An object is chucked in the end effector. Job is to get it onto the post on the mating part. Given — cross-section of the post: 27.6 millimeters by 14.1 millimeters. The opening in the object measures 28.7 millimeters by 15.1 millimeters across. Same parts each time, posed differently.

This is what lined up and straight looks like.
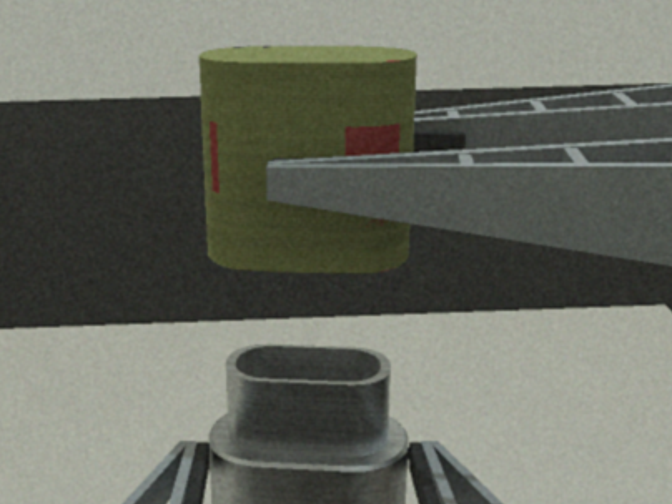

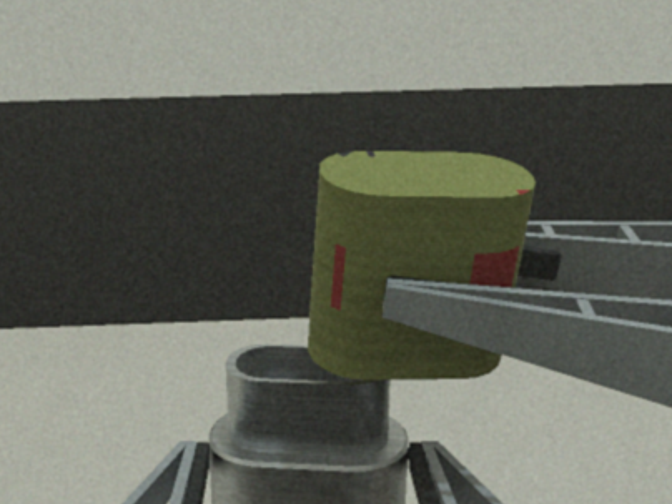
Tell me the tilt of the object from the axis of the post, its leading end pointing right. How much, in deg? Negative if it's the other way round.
-4
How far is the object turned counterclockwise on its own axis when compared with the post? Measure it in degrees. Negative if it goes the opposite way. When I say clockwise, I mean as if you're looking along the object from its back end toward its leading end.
+11
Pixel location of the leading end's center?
(403, 349)
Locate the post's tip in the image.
(308, 363)
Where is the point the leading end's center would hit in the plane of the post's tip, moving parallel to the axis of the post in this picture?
(402, 367)
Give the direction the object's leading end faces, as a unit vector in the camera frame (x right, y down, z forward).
[-0.05, 0.87, 0.49]
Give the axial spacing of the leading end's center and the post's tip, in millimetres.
3.2 mm

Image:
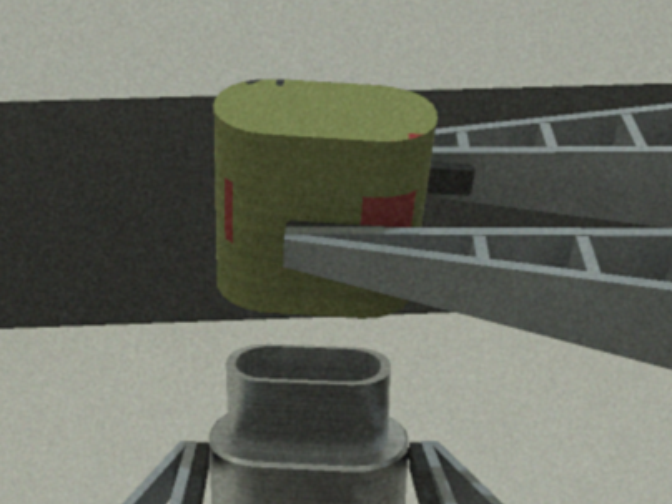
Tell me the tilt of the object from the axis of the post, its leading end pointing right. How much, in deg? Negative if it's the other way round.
-3
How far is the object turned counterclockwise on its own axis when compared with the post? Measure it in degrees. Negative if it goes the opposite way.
+2
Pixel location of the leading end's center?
(314, 282)
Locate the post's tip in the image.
(308, 363)
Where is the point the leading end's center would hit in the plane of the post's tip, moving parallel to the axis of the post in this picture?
(314, 358)
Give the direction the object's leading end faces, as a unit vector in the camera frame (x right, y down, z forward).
[-0.03, 0.79, 0.61]
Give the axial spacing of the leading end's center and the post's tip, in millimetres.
13.8 mm

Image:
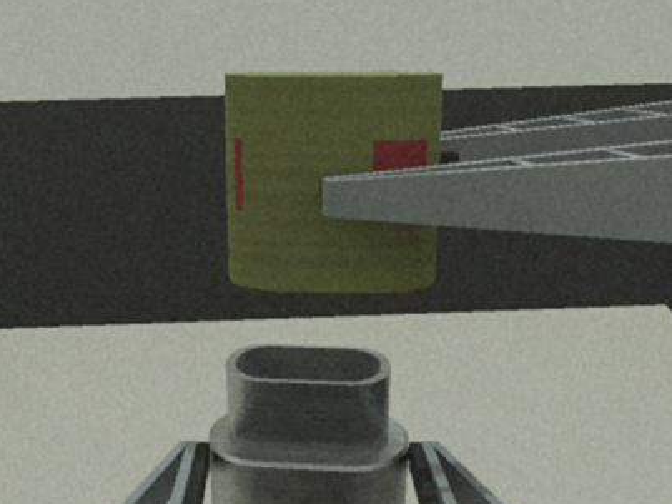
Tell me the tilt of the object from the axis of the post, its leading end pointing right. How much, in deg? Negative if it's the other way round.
0
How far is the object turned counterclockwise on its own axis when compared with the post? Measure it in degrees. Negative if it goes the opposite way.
0
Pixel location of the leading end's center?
(331, 277)
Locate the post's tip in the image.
(308, 363)
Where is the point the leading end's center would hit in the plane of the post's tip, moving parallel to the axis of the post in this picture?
(330, 376)
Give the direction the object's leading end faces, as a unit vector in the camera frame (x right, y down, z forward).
[0.01, 0.96, 0.28]
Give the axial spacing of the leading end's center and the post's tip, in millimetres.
17.0 mm

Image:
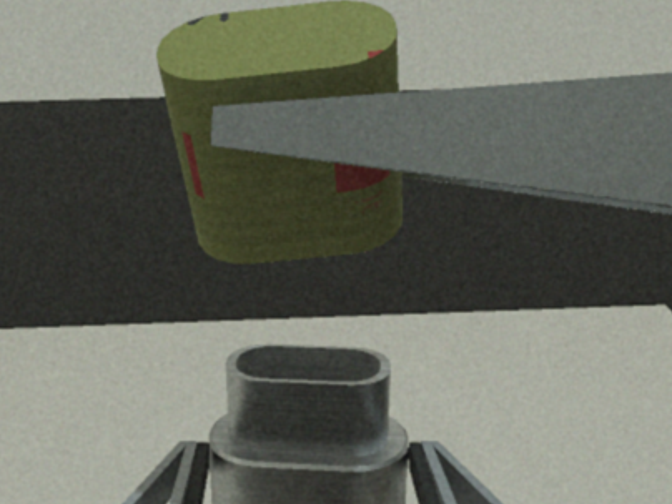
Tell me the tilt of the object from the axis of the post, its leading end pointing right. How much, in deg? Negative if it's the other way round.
+5
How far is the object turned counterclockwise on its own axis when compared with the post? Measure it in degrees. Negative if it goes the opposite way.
+6
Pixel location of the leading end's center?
(299, 222)
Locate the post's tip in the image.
(308, 363)
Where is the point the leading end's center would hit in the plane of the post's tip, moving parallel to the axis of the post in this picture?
(300, 368)
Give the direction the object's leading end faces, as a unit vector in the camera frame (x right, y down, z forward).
[0.11, 0.72, 0.69]
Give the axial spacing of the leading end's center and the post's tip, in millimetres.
25.3 mm

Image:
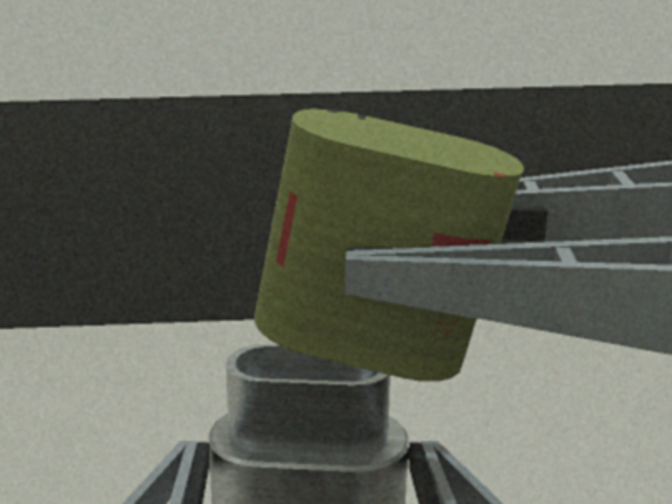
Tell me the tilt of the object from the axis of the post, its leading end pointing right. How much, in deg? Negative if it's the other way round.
-11
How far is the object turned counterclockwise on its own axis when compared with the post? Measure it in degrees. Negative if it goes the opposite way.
-3
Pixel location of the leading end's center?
(357, 339)
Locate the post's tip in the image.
(308, 363)
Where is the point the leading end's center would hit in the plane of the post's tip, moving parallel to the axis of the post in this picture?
(356, 401)
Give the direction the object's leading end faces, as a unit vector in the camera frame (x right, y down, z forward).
[-0.19, 0.89, 0.42]
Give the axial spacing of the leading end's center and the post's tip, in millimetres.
10.4 mm

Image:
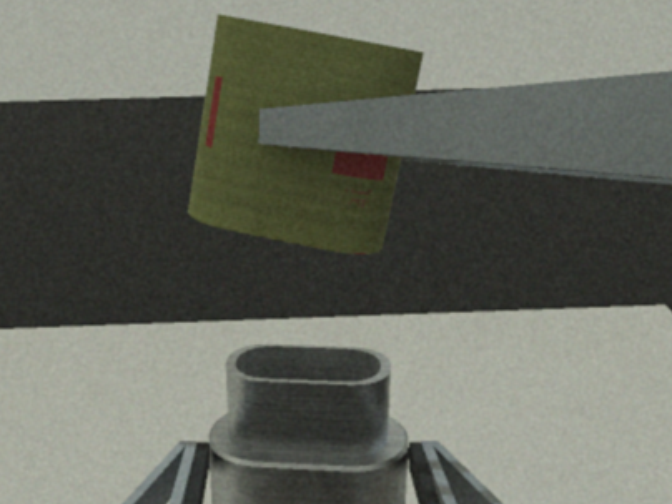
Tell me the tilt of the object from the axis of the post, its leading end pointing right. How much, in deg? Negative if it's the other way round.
-11
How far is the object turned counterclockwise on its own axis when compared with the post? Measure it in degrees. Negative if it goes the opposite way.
-2
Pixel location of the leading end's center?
(285, 229)
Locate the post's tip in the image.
(308, 363)
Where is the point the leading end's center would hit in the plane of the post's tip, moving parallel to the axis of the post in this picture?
(286, 354)
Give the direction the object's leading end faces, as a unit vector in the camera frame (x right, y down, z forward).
[-0.18, 0.94, 0.28]
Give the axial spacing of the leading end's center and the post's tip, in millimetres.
22.3 mm

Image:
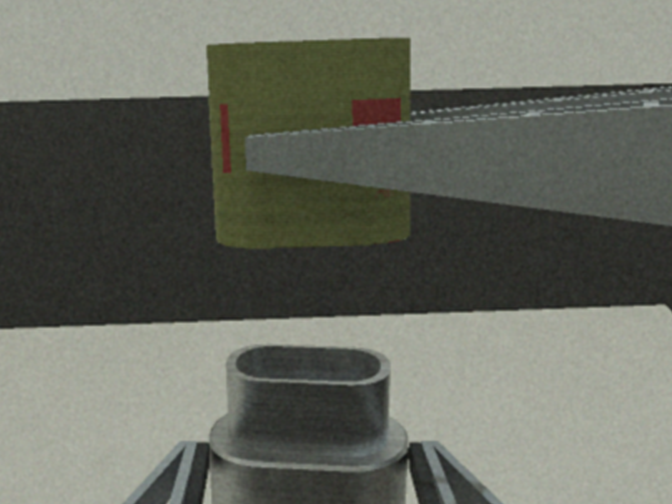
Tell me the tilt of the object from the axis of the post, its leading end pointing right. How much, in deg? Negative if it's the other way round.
+1
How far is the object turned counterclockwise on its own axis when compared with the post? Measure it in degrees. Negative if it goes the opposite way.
+6
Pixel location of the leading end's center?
(313, 236)
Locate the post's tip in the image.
(308, 363)
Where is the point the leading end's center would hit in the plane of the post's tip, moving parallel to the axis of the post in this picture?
(312, 348)
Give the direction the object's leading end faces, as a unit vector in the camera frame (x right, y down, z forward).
[0.03, 0.97, 0.26]
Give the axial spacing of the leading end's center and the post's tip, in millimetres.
20.3 mm
